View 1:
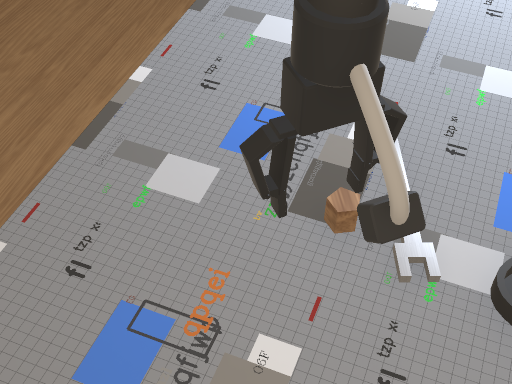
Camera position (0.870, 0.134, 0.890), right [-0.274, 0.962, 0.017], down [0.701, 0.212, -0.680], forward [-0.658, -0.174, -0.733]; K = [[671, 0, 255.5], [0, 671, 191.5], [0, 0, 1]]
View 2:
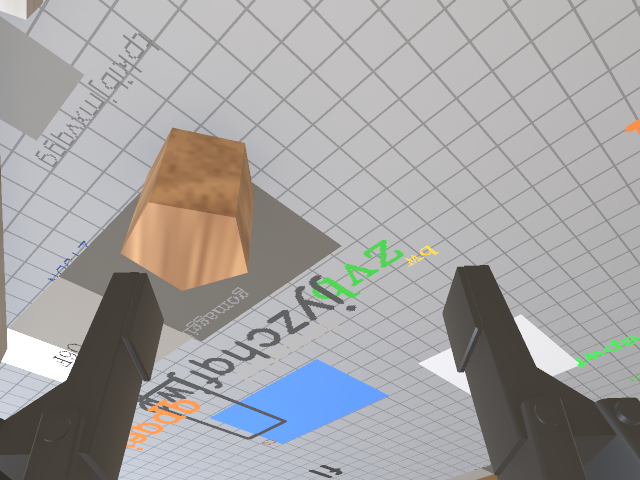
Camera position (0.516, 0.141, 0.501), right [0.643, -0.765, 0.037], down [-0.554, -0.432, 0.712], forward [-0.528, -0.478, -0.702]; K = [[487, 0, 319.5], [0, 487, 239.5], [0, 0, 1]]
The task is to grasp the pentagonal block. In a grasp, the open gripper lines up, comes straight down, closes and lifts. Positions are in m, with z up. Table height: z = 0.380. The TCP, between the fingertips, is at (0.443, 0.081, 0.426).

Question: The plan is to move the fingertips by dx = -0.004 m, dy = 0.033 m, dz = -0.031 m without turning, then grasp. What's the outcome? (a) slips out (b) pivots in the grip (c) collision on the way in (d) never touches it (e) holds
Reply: e

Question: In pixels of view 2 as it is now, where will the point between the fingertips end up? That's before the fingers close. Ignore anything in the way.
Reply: (193, 160)

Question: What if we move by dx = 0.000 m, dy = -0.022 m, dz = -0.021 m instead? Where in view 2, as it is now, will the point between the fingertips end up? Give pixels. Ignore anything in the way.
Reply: (360, 265)

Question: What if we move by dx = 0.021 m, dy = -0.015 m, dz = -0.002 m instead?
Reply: (405, 266)
